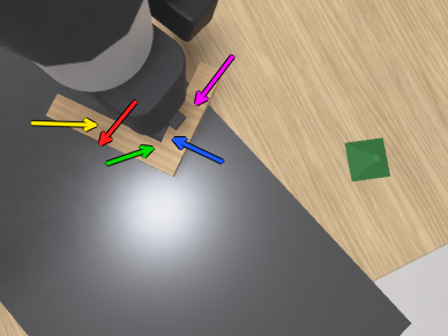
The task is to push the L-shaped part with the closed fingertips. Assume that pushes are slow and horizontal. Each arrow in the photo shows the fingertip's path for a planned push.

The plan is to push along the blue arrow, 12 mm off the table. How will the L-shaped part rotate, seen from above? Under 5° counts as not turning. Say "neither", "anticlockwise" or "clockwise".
neither

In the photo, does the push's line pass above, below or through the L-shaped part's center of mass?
Through it

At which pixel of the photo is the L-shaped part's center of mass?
[147, 125]

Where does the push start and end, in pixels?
From [221, 161] to [174, 139]
